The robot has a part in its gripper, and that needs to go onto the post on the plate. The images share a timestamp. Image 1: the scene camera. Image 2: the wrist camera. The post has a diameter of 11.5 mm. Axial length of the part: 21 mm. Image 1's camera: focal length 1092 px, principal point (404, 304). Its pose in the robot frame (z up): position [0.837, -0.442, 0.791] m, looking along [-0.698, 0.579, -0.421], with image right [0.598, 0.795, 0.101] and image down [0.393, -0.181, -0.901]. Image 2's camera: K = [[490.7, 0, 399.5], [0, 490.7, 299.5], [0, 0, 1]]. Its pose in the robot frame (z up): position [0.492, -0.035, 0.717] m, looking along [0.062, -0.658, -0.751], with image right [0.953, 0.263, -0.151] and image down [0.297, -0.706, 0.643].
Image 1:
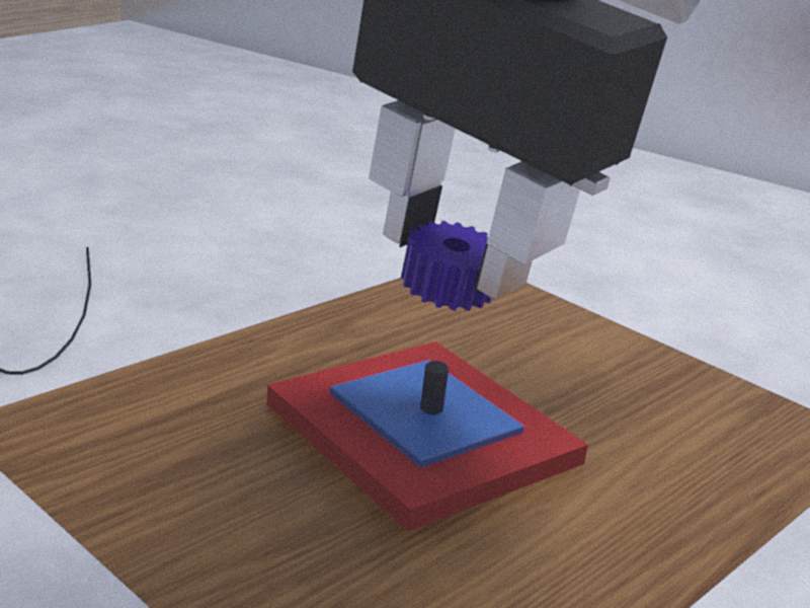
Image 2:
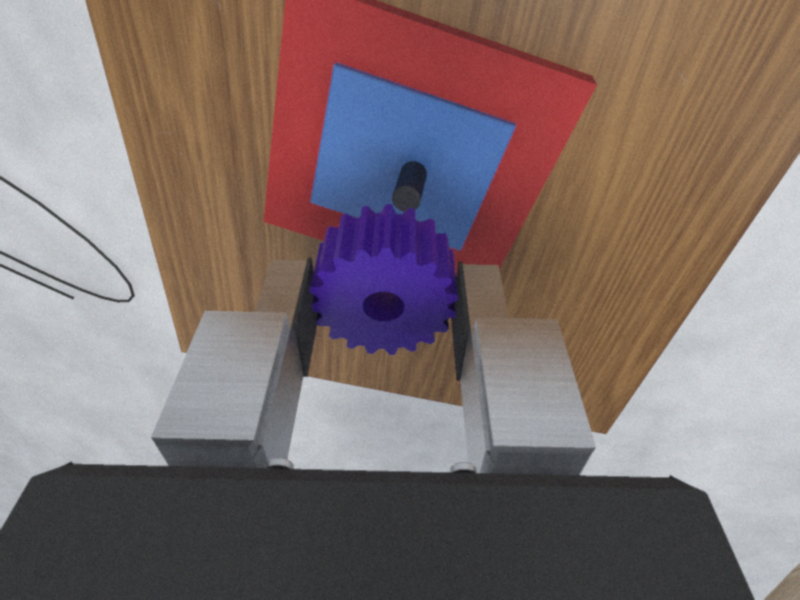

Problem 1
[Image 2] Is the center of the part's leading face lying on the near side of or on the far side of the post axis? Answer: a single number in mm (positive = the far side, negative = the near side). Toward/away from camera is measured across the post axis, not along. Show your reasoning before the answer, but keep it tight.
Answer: Image 2: leading end at (386, 261), post at (405, 200)
Image 1: leading end at (447, 284), post at (437, 365)
Let g be the gap along the axis, d the offset away from image 2's camera, and s the offset to the right in image 2
s ≈ -0.7 mm
In image 2 it looks 20.6 mm out along the axis: 0.5 g + 0.86 d = 20.6
In image 1 it looks 37.5 mm out along the axis: 0.88 g - 0.32 d - 0.34 s = 37.5
Solving: g = 42.1 mm, d = -0.5 mm
Answer: -0.5
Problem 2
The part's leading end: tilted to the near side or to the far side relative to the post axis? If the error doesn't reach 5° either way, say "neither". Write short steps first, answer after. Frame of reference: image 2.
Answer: If it were straight, the part would be seen about 37° from end-on
It's seen about 39° from end-on
Its back end leans 39 - 37 = 2° to the far side, so its leading end points to the near side
Answer: neither
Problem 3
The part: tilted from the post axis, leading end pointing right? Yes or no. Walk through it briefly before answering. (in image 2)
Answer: Leading end at (386, 261)
20 mm back along its center line: (383, 304)
If it were straight, that would be at (374, 300)
The difference has a component of 9.8 px right
At about 3.36 px/mm, that's 9.8 / 3.36 = 2.9 mm
Its back end leans asin(2.9 / 20) = 8° that way, so its leading end points left
Answer: No
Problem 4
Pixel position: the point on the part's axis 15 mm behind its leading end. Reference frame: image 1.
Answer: (454, 256)
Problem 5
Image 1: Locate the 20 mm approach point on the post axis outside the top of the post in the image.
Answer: (442, 327)
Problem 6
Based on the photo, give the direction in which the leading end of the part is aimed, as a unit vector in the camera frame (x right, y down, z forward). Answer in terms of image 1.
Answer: [-0.18, 0.83, 0.53]
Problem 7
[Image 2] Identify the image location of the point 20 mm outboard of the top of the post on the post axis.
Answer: (398, 227)
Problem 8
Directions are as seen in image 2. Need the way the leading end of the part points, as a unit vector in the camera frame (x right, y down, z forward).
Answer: [0.01, -0.69, 0.72]
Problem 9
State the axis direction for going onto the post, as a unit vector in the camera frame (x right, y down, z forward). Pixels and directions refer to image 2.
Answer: [0.15, -0.64, 0.75]
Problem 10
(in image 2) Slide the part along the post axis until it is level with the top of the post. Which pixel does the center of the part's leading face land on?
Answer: (404, 199)
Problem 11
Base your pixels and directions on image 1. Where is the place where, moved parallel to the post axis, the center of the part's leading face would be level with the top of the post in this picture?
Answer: (437, 364)
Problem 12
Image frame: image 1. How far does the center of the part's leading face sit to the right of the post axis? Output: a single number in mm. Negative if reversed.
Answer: -0.1
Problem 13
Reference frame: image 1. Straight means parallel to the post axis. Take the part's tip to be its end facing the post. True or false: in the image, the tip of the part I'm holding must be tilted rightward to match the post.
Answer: True
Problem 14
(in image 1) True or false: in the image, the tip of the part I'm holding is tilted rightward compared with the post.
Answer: False
